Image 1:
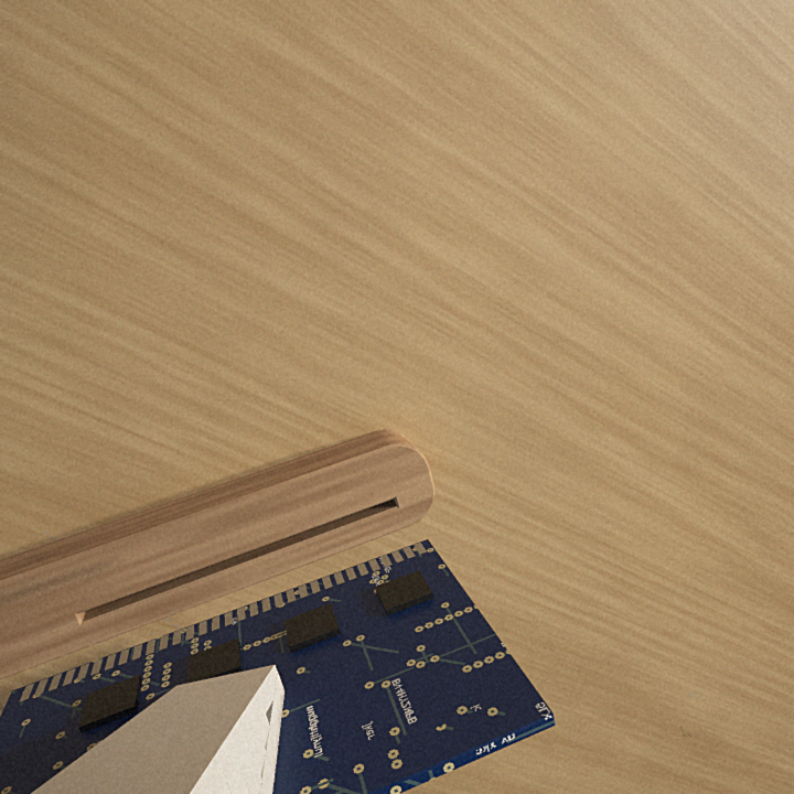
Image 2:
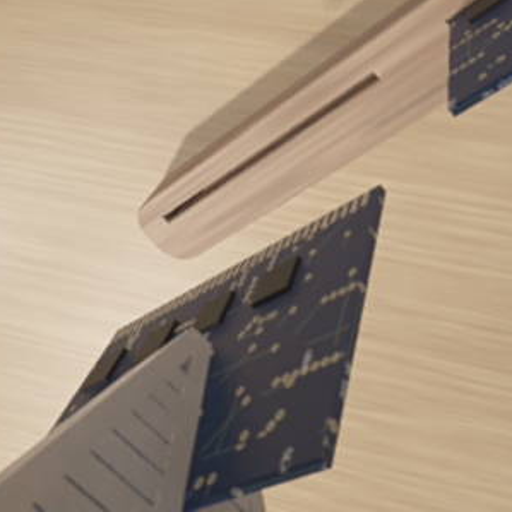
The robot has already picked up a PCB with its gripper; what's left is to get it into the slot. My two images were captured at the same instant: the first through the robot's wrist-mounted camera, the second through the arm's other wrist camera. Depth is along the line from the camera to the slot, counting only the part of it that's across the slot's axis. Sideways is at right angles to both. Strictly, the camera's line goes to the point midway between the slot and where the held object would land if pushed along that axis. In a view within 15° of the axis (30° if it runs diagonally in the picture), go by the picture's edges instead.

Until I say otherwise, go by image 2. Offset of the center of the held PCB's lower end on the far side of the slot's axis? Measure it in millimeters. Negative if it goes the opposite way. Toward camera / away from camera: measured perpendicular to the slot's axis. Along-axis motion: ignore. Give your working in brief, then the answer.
Image 2: leading end at (234, 269), slot at (260, 155)
Image 1: leading end at (234, 613), slot at (244, 558)
Let g be the gap along the axis, d the offset away from image 2's camera, and s the offset to the right in image 2
s ≈ 6.3 mm
In image 2 it looks 19.7 mm out along the axis: 0.58 g + 0.81 d - 0.03 s = 19.7
In image 1 it looks 8.3 mm out along the axis: 0.44 g - 0.55 d - 0.71 s = 8.3
Solving: g = 31.5 mm, d = 2.0 mm
=> +2.0
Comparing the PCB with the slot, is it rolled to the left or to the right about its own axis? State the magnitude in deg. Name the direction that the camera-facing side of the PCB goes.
1 degree right
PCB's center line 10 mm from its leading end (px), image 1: (235, 650)
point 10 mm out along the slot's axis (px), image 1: (246, 581)
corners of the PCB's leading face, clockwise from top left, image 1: (21, 686), (420, 541), (422, 549), (25, 695)
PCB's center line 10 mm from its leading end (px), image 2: (213, 310)
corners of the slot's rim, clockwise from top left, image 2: (165, 215), (370, 74), (376, 81), (171, 220)
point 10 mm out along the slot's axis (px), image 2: (245, 179)
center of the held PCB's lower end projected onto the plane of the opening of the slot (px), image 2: (281, 174)
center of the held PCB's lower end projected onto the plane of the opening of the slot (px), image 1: (230, 532)
